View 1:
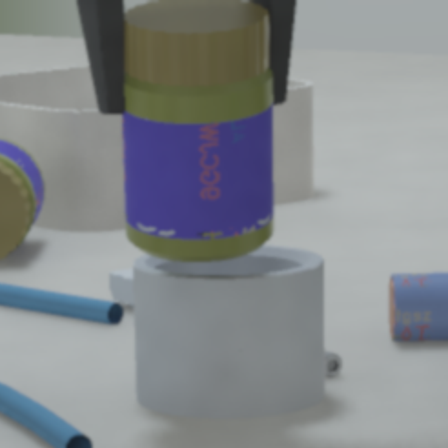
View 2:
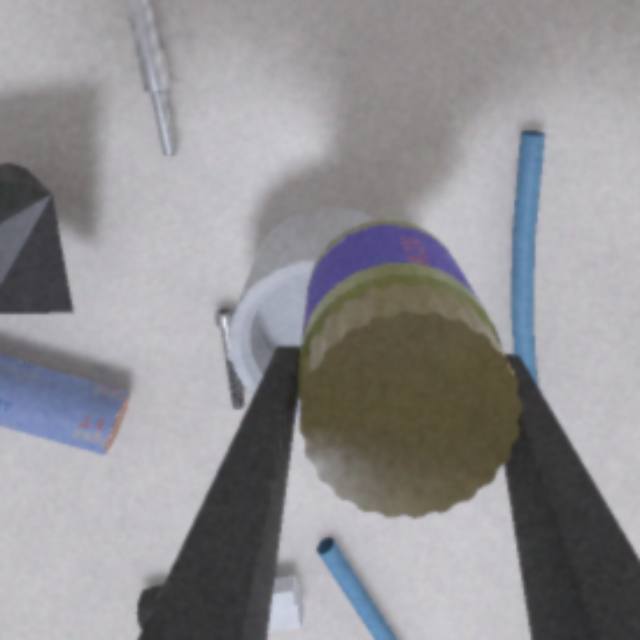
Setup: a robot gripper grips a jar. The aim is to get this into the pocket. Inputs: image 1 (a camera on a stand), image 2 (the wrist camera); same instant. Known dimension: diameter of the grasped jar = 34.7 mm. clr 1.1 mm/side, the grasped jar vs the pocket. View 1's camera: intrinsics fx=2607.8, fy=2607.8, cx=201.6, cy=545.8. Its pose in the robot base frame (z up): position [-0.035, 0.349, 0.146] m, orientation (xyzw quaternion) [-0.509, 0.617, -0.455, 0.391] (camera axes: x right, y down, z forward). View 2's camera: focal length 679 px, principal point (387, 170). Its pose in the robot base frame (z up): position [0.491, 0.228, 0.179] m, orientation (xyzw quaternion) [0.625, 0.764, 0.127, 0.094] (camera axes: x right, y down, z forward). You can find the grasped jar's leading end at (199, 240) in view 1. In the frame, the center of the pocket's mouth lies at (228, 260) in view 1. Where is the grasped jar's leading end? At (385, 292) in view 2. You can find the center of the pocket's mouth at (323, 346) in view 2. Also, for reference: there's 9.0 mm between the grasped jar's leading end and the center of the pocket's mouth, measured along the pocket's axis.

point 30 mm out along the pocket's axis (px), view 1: (226, 136)
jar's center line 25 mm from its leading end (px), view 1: (197, 137)
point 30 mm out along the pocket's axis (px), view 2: (313, 428)
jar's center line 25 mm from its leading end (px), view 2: (394, 338)
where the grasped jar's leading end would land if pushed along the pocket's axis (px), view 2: (384, 274)
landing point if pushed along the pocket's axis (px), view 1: (200, 278)
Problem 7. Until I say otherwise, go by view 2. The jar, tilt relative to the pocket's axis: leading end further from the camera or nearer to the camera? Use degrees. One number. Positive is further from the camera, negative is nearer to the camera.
9
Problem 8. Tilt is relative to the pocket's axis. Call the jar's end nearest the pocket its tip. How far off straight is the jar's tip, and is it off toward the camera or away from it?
9°, away from the camera
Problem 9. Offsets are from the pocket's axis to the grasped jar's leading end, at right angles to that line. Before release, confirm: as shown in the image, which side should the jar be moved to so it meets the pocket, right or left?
Left
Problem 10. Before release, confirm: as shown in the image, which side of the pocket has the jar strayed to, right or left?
Right
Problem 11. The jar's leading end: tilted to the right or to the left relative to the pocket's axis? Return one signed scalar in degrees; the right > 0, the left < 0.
-3
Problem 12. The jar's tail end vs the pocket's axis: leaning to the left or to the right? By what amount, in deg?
3° right
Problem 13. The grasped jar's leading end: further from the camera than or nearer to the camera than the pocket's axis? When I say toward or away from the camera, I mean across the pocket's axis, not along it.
nearer
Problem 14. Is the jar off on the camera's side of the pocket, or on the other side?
the camera's side
